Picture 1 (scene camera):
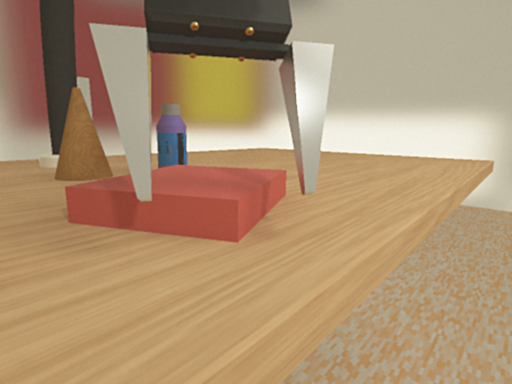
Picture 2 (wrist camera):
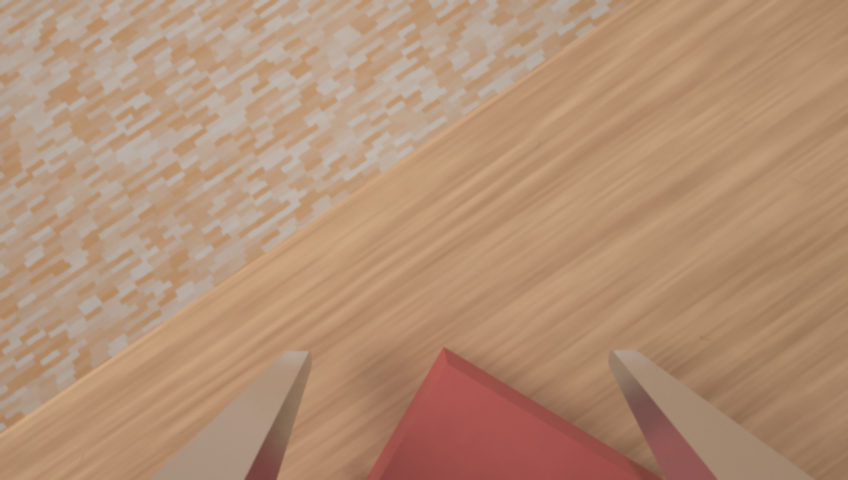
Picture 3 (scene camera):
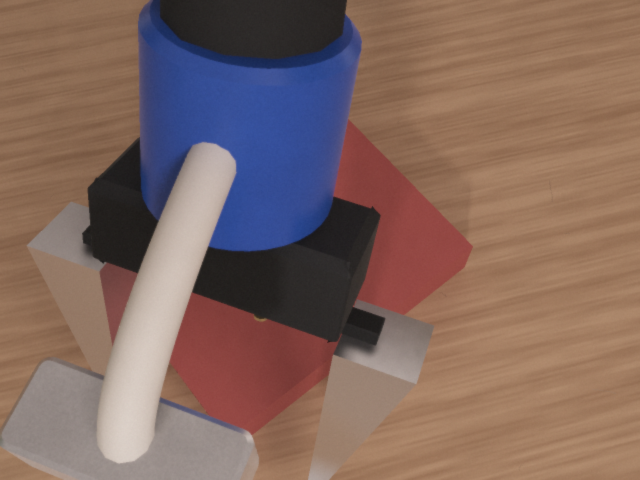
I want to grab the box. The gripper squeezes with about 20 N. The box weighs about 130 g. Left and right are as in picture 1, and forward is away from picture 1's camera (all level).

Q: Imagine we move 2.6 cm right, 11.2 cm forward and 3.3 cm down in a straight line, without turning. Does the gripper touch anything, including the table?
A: Yes.
